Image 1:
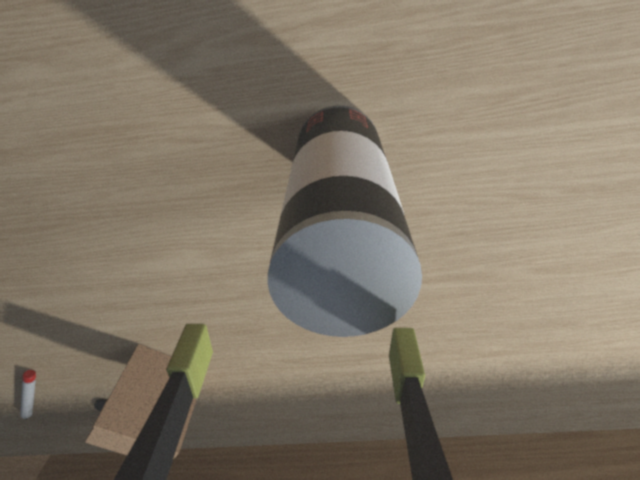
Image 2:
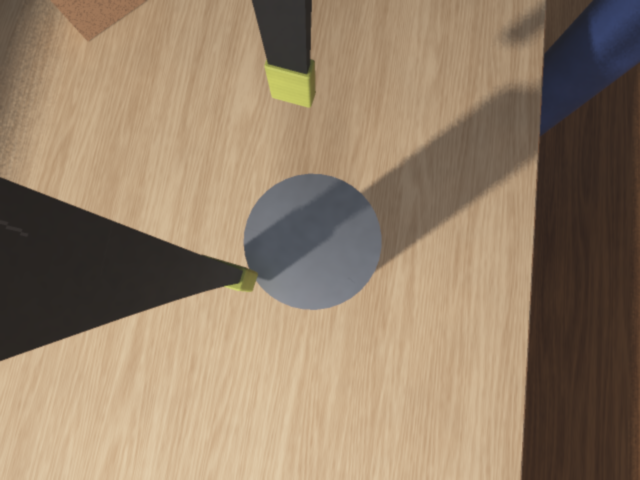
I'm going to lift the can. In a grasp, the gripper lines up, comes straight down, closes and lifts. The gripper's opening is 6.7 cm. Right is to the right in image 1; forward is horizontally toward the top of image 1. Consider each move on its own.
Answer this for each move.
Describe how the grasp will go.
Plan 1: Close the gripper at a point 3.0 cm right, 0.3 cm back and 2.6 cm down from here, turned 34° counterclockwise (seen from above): It slips out as the fingers close.
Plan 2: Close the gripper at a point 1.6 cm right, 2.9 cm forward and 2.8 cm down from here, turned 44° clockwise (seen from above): It's held firmly, and lifts cleanly.
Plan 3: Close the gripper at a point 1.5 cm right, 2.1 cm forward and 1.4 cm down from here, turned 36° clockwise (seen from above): It's held firmly, and lifts cleanly.
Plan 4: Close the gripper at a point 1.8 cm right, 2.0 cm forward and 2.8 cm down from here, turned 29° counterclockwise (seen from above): It's held firmly, and lifts cleanly.
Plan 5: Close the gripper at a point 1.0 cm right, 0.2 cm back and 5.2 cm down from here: It slips out as the fingers close.
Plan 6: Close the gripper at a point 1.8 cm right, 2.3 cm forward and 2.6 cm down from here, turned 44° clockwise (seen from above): It's held firmly, and lifts cleanly.
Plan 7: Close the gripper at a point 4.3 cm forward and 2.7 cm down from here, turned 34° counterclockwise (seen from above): It slips out as the fingers close.
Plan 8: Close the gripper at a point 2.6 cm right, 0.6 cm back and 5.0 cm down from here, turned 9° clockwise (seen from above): A finger catches its edge, and pushes it aside.
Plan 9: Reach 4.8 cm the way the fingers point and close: A finger hits the can on the way in.
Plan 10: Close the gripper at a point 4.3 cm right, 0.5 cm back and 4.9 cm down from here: A finger hits the can on the way in.
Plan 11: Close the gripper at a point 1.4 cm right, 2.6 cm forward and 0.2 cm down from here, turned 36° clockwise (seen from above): The fingers miss it, and close on air.
